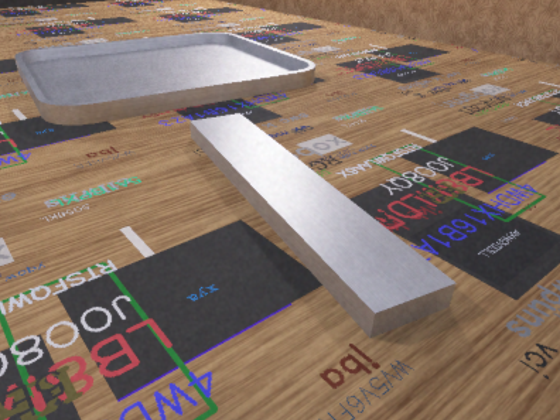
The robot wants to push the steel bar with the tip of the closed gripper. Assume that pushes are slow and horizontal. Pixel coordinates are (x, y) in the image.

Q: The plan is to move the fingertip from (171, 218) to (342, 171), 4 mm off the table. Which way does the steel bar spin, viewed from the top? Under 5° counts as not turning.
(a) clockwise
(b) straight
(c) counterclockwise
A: a
